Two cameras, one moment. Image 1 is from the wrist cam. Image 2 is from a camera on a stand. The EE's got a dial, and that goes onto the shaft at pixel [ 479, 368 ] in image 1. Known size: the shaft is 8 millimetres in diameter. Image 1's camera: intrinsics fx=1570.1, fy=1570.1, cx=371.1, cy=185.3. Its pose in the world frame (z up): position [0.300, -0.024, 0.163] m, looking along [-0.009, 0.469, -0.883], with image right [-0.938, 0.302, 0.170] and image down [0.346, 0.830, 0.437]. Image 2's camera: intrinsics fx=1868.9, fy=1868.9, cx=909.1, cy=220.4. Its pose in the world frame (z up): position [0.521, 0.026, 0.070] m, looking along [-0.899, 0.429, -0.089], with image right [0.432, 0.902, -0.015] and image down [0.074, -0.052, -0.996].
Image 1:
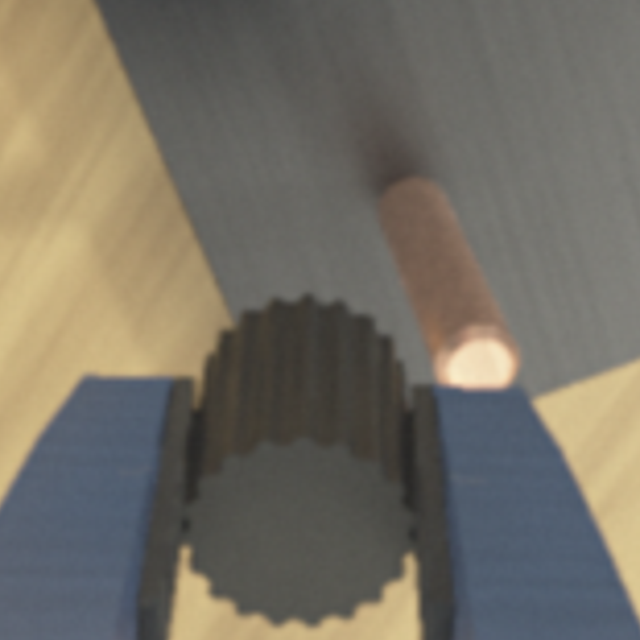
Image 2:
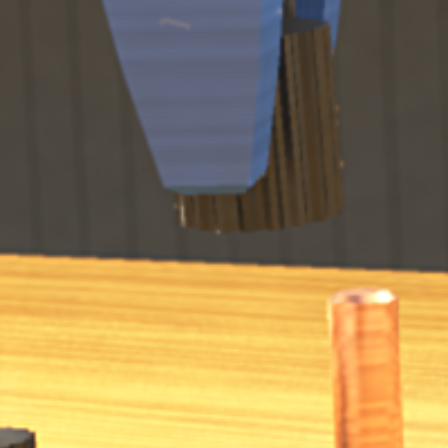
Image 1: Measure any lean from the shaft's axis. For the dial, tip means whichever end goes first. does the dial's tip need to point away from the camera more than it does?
no
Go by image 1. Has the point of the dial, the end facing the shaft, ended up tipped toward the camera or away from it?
Away from it
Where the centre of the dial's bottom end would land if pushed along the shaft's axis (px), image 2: (266, 313)
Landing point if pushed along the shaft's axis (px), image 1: (288, 316)
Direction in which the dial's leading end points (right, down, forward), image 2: [0.01, 0.97, 0.24]
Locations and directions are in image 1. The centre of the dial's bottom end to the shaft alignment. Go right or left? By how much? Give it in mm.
Right, 15.0 mm
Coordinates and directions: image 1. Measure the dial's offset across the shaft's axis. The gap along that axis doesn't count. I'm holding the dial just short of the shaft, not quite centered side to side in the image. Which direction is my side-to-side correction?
Rightward.
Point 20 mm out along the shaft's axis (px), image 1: (536, 500)
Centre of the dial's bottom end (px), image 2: (262, 213)
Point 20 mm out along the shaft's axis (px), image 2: (355, 121)
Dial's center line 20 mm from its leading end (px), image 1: (299, 535)
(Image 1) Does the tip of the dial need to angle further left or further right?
Further left
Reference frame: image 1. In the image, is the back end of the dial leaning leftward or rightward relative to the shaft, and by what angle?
Leftward, 8°
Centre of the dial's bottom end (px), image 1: (304, 383)
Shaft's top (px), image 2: (362, 291)
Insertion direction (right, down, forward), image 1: [-0.17, -0.44, 0.88]
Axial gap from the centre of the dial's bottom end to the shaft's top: 10.8 mm
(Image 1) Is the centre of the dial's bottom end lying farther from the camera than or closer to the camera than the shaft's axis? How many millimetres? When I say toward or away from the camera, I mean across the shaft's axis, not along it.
Closer, 12.1 mm
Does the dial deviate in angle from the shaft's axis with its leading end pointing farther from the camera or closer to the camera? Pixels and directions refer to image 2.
Farther
